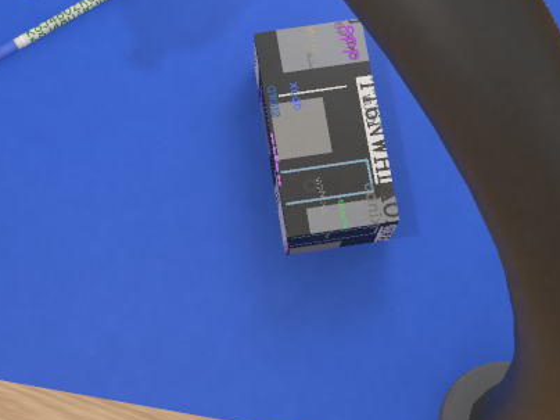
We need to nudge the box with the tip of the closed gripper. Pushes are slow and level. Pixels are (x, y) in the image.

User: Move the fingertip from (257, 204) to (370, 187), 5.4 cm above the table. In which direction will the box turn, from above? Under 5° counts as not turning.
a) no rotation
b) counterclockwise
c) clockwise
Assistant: b
